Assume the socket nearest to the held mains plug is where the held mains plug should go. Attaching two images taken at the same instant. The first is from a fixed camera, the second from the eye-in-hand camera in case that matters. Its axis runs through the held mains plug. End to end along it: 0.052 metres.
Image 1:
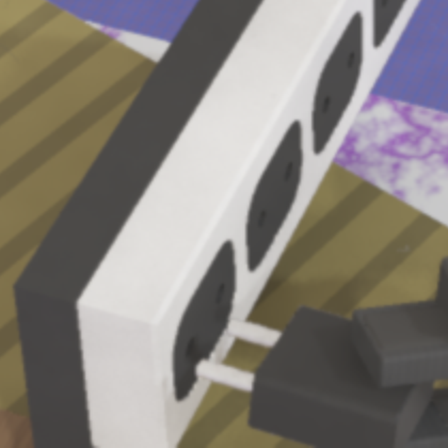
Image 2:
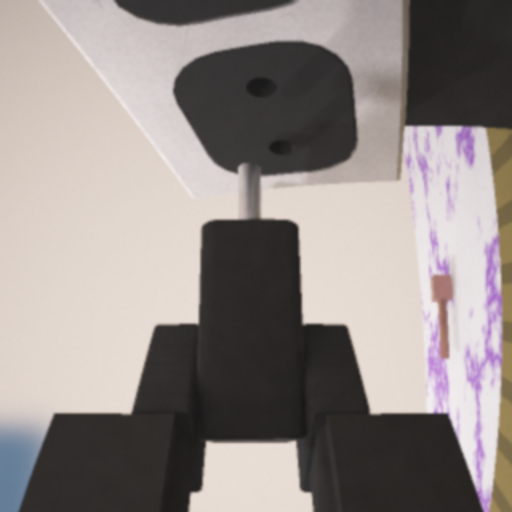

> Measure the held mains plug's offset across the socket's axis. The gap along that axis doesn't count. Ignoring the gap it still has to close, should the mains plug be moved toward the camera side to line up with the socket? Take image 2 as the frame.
Yes
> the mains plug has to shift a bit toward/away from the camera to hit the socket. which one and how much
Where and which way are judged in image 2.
toward, 14.7 mm
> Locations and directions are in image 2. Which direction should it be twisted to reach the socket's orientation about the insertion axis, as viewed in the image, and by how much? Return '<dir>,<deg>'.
counterclockwise,14
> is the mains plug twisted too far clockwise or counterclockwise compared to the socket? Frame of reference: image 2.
clockwise
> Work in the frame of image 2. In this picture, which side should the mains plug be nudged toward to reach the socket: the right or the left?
It should be nudged toward the right.
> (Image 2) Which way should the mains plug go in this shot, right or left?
It should go right.
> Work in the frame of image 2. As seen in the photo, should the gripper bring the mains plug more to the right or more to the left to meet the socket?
It should bring it more to the right.
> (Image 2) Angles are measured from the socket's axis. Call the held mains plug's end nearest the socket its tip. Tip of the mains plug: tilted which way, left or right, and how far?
2° to the left
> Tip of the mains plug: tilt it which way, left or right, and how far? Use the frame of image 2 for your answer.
2° to the right
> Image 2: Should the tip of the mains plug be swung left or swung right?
It should be swung right.
